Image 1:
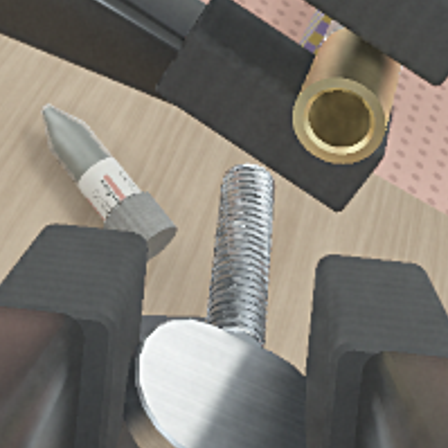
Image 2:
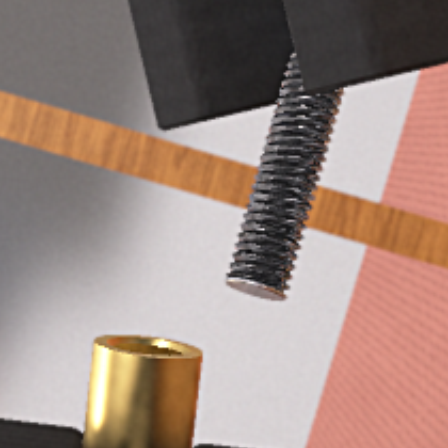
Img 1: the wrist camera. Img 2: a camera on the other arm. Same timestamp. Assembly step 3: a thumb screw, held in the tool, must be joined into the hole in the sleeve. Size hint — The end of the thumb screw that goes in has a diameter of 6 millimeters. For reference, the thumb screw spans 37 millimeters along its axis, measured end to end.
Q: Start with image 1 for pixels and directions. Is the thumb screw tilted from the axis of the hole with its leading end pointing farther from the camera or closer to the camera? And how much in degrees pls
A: 14 degrees closer

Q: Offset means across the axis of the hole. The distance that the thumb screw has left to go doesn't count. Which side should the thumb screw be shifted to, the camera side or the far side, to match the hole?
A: The camera side, 7.7 mm.

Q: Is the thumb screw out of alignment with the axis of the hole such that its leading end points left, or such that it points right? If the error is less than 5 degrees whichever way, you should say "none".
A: left

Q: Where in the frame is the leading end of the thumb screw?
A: (248, 181)

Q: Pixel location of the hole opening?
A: (338, 121)

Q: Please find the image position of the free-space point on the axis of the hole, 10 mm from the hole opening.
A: (325, 159)

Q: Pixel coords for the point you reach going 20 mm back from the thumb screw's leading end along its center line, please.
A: (235, 327)

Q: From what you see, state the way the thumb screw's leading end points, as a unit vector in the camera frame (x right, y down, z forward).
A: [0.11, -0.58, 0.81]

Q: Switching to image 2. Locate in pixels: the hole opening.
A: (148, 346)

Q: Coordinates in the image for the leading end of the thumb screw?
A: (254, 291)

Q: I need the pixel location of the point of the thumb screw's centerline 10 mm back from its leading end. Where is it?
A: (284, 188)

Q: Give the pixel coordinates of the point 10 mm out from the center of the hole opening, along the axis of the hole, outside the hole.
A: (159, 241)

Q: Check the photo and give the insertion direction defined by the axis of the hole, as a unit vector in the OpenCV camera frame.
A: [-0.11, 0.99, 0.05]

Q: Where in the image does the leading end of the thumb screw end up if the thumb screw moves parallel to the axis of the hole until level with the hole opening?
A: (246, 367)

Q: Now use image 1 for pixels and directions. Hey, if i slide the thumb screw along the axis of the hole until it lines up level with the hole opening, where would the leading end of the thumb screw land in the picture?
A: (261, 154)
